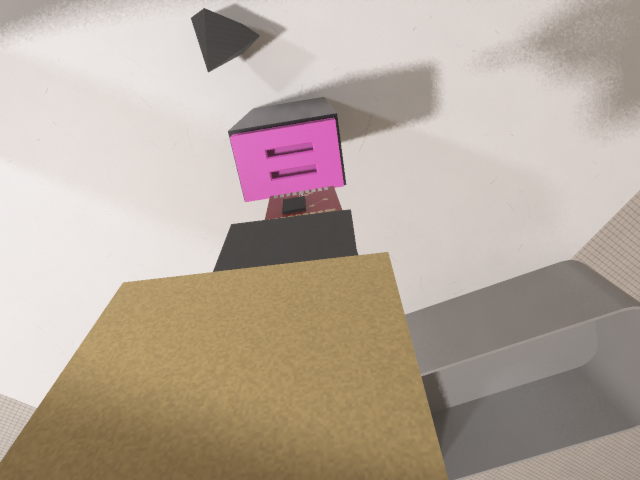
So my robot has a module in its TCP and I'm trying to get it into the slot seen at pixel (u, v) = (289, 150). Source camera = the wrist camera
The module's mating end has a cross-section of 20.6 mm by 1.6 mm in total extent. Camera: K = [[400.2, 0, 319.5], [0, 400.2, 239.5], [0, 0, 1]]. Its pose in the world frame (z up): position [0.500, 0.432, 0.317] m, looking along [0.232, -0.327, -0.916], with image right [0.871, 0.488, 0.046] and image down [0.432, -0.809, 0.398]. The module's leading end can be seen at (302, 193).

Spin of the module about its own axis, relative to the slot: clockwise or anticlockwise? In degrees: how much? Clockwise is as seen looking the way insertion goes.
0 degrees
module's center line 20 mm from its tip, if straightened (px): (302, 214)
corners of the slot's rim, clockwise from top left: (266, 150), (312, 143), (313, 150), (267, 157)
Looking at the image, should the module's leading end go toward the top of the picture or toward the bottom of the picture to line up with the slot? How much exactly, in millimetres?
down, 0.2 mm
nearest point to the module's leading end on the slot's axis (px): (284, 193)
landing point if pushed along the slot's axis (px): (301, 150)
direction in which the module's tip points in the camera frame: [-0.06, -0.37, 0.93]
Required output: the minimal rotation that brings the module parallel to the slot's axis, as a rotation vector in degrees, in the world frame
[2, 0, 0]
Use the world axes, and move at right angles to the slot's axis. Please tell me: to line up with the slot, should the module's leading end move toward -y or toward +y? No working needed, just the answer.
-y
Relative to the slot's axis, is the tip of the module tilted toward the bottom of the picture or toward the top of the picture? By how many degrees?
down, 2 degrees
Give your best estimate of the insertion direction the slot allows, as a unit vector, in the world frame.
[0.00, 0.00, -1.00]
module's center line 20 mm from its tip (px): (303, 212)
